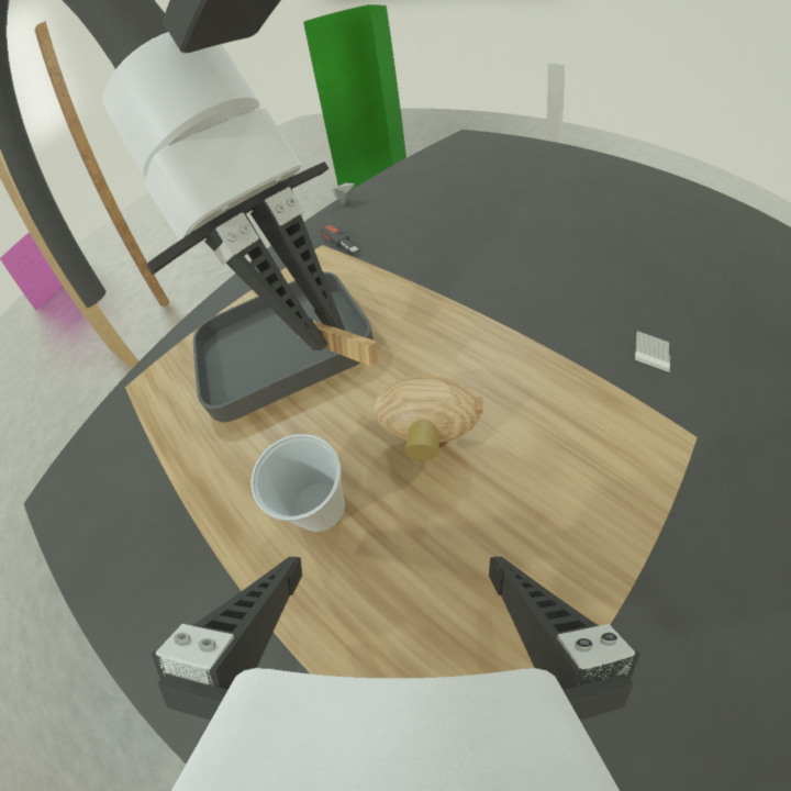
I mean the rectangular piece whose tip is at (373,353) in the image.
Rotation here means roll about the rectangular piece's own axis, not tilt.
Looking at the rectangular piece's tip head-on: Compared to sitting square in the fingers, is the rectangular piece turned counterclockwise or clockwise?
clockwise

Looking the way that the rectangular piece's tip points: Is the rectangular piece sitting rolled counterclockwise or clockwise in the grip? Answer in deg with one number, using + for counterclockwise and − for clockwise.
15
